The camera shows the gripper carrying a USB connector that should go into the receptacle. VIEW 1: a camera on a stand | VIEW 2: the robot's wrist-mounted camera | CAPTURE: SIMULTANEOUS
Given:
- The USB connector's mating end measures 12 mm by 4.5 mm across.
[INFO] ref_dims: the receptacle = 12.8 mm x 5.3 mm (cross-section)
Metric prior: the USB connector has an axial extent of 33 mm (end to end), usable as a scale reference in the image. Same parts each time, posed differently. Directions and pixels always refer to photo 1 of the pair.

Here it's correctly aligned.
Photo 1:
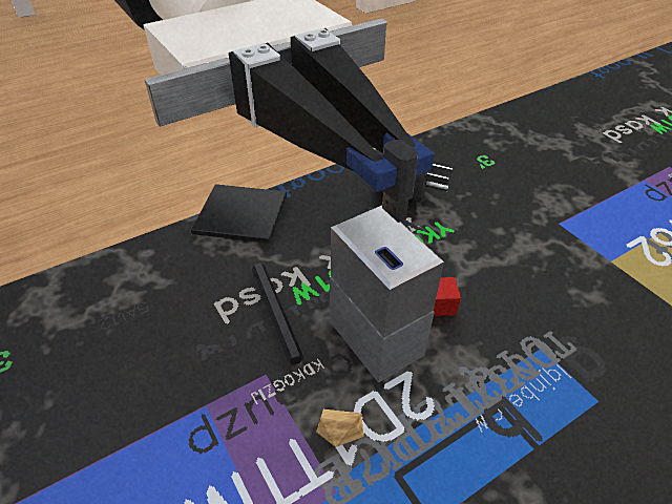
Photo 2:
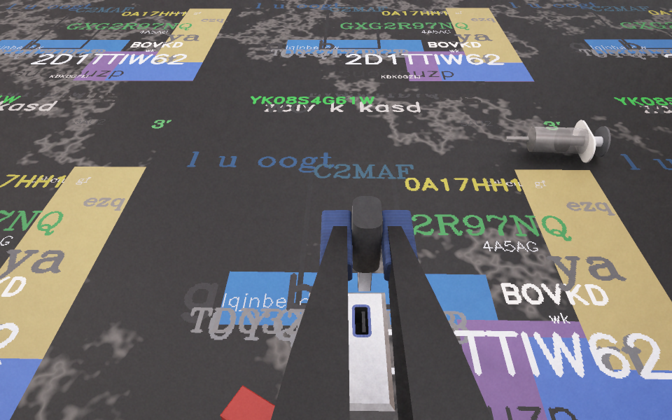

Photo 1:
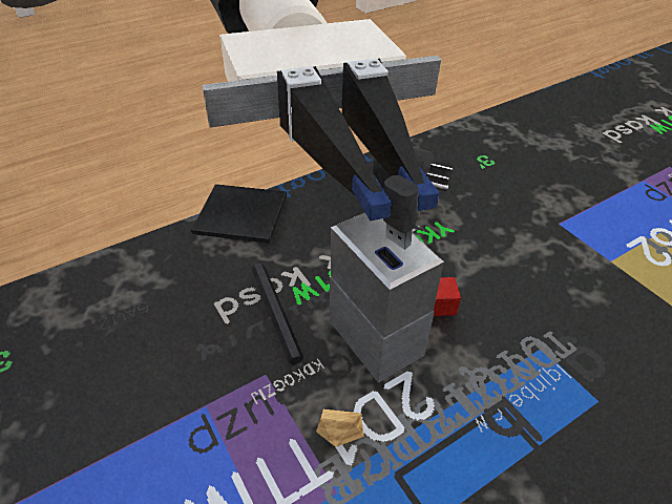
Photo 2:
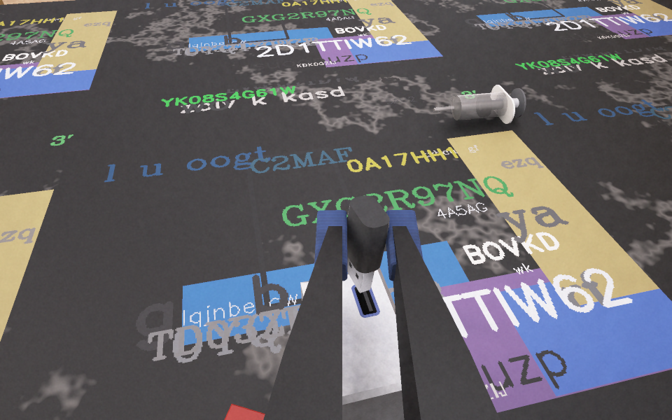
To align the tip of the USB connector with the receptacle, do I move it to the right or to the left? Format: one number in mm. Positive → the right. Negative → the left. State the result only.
-3.4
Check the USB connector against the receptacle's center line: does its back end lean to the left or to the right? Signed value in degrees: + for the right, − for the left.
-3
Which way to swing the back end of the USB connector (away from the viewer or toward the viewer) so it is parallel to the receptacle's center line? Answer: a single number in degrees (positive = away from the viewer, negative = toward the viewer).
3
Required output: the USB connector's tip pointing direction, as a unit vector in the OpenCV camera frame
[0.05, 0.68, 0.73]

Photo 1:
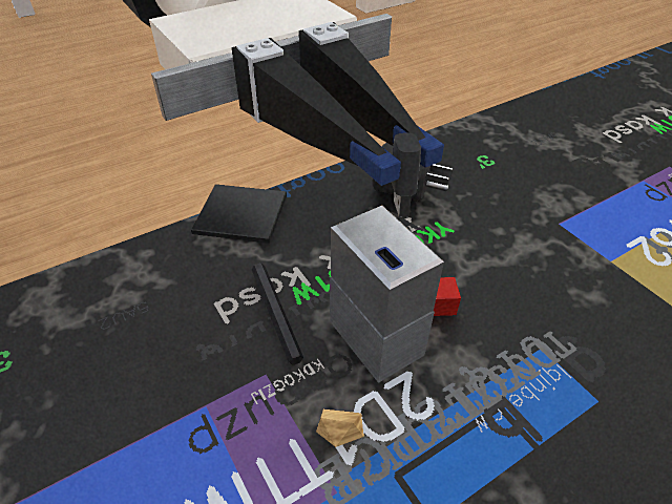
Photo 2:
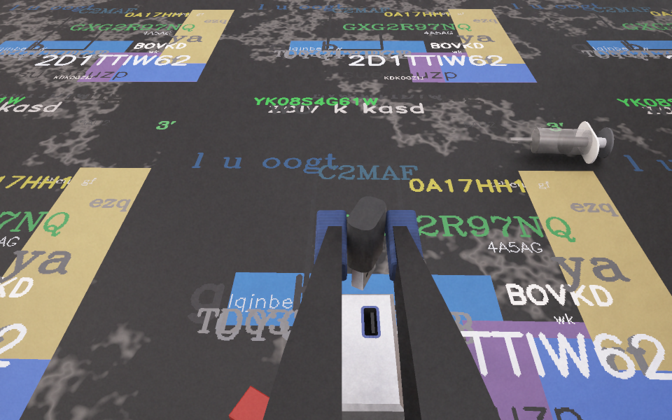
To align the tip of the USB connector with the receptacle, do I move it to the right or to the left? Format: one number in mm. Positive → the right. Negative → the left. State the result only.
-3.0
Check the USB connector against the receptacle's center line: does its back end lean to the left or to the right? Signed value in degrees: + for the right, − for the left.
-1
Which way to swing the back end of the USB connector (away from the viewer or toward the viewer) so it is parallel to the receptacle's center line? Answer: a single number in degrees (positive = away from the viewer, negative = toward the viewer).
-2
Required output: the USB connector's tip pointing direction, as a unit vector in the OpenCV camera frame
[0.01, 0.73, 0.68]

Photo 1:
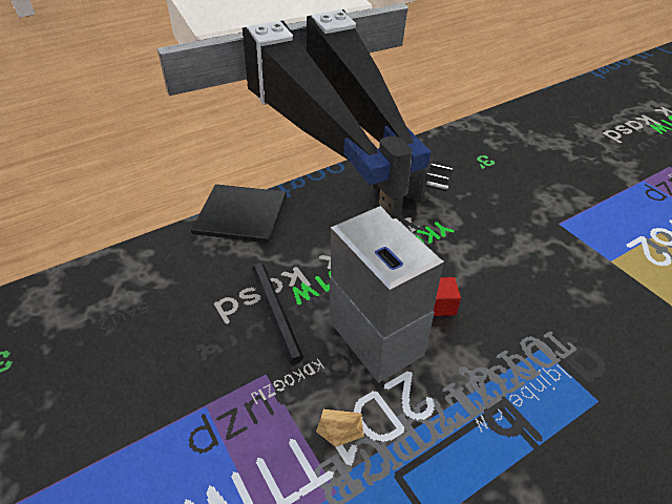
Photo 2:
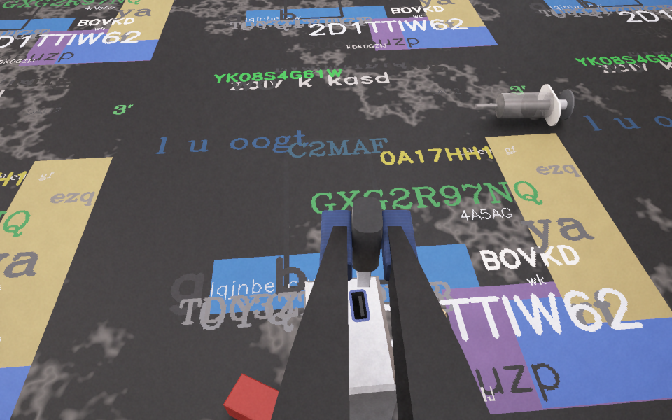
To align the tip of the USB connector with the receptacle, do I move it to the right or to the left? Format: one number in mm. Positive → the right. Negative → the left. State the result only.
1.8
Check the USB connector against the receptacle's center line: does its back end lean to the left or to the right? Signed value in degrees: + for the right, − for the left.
-1
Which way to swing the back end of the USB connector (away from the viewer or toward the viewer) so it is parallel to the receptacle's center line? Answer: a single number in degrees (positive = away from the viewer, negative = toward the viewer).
-1
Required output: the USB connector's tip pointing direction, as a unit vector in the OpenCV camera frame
[0.00, 0.71, 0.70]

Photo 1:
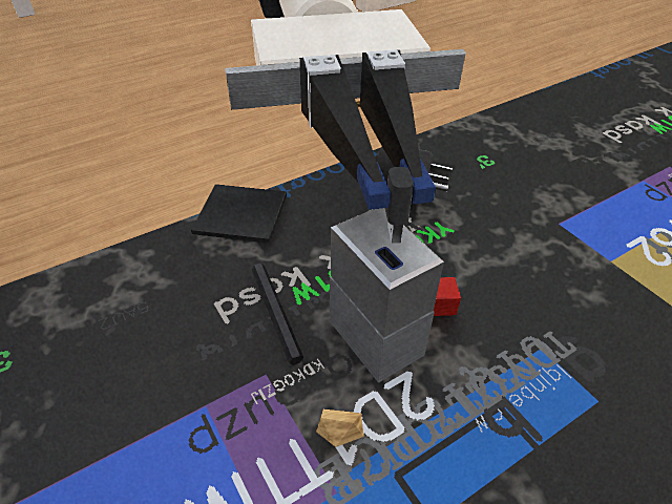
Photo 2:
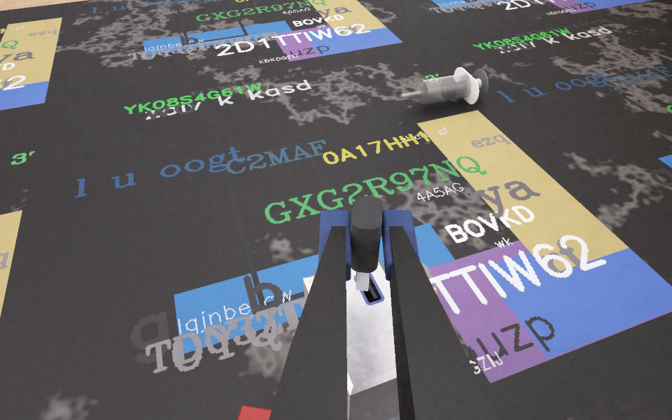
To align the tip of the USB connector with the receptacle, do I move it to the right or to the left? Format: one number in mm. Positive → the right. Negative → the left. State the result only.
-1.2
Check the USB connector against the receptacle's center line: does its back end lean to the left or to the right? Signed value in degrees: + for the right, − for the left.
0
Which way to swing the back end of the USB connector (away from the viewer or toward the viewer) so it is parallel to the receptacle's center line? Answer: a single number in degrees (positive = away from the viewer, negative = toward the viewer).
0
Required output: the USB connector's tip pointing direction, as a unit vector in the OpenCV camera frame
[0.00, 0.71, 0.71]

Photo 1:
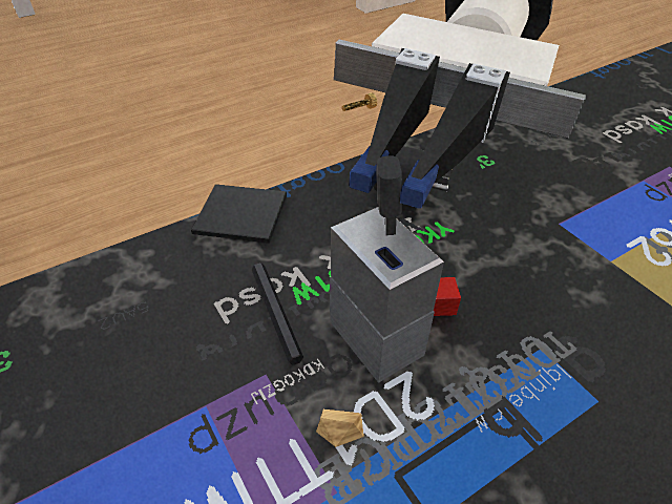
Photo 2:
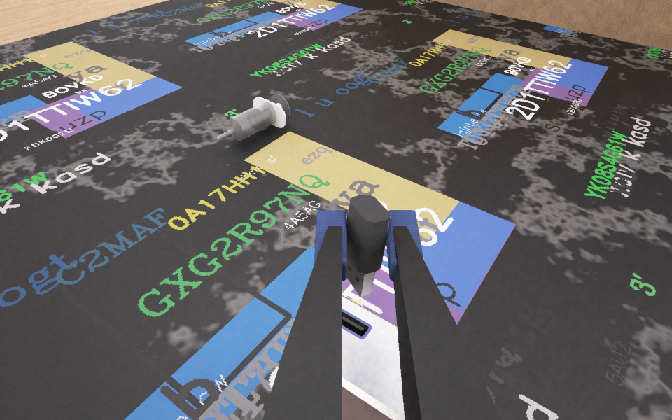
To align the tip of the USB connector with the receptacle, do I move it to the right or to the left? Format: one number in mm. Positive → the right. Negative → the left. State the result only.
1.4
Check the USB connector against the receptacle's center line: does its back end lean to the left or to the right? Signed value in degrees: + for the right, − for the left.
-4
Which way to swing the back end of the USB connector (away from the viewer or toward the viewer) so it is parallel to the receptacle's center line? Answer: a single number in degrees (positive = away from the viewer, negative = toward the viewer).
4
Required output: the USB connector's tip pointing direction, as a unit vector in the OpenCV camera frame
[0.08, 0.66, 0.74]
